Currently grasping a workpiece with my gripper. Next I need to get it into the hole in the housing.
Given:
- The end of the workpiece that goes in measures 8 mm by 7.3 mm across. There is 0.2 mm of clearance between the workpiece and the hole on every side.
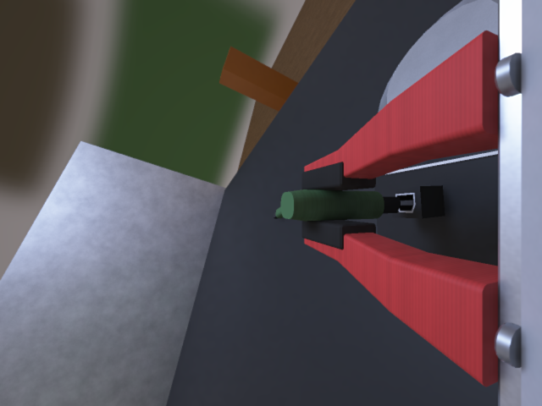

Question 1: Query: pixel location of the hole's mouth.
[405, 202]
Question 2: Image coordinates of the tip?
[392, 204]
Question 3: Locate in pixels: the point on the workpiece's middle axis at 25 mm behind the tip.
[347, 205]
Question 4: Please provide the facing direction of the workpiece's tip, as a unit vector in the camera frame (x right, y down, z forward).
[0.94, 0.00, 0.35]
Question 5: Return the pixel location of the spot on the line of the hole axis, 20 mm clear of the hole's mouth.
[372, 205]
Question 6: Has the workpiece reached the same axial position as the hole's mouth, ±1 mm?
no
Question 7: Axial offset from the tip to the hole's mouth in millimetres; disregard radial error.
9.1 mm
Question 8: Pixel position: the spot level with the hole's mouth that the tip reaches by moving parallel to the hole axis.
[406, 203]
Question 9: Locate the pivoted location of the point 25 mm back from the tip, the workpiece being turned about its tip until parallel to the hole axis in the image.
[348, 208]
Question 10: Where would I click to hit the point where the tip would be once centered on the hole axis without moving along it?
[391, 204]
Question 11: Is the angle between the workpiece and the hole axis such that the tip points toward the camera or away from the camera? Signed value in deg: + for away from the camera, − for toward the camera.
0
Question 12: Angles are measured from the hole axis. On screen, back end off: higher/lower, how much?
Higher, 3°
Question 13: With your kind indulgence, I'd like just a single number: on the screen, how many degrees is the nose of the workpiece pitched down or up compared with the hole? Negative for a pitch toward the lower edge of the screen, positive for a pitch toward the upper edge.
-3°
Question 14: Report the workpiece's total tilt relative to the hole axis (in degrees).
3
